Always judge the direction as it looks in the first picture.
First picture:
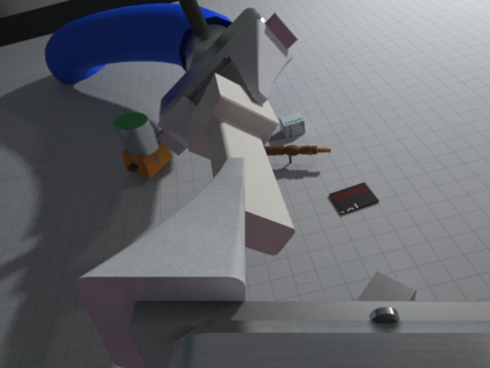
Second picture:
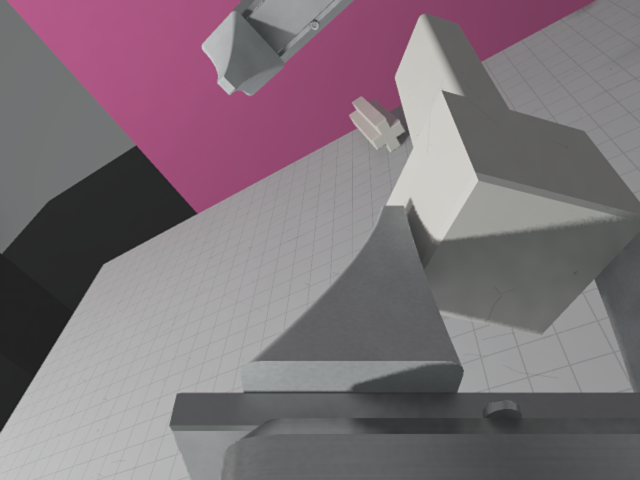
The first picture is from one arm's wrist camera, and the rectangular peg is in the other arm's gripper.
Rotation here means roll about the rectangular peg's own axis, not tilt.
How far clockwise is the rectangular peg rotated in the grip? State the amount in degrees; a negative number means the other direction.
-16
